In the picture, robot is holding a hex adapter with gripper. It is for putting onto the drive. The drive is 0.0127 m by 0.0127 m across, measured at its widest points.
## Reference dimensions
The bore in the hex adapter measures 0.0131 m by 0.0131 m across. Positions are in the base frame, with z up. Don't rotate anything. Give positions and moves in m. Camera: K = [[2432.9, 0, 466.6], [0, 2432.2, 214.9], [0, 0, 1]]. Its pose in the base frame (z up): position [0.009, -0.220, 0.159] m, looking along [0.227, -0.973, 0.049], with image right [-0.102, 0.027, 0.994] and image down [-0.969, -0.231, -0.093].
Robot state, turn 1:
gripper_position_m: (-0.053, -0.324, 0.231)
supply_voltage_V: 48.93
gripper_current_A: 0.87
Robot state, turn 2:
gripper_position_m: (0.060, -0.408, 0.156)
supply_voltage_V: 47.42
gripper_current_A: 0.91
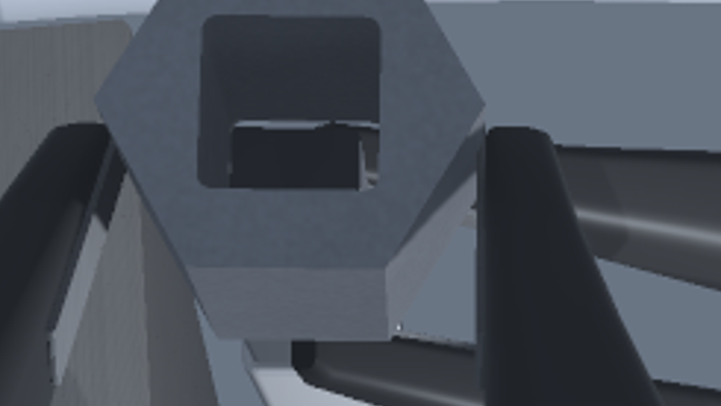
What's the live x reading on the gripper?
0.060

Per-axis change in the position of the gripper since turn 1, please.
(0.113, -0.084, -0.075)
